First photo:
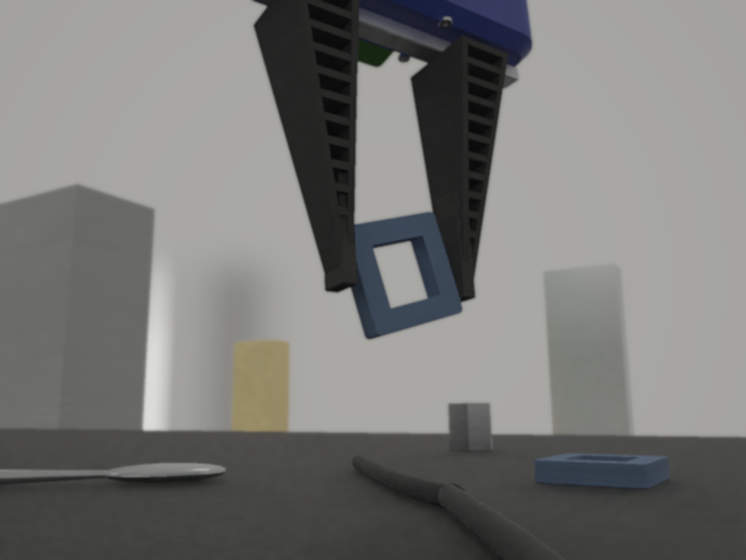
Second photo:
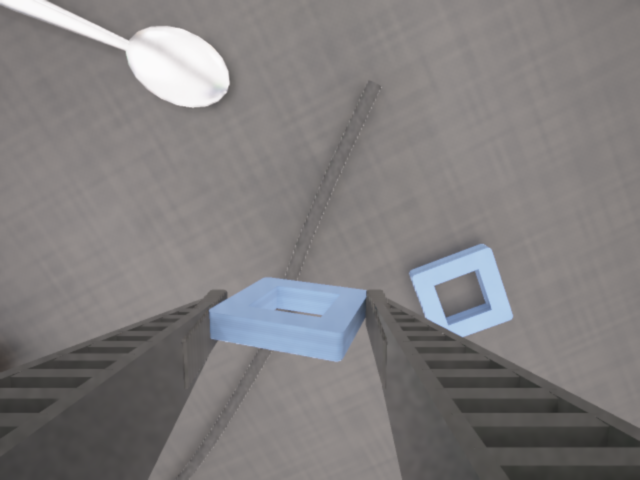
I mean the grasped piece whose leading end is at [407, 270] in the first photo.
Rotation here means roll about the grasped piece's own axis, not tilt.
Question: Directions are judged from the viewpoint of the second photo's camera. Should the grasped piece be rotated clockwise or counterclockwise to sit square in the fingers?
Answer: Counterclockwise

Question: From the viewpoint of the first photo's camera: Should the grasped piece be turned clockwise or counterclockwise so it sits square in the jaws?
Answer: Clockwise

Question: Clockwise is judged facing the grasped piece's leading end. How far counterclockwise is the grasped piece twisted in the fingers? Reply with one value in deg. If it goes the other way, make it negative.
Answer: 16

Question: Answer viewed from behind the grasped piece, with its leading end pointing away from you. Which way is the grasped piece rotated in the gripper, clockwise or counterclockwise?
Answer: Clockwise
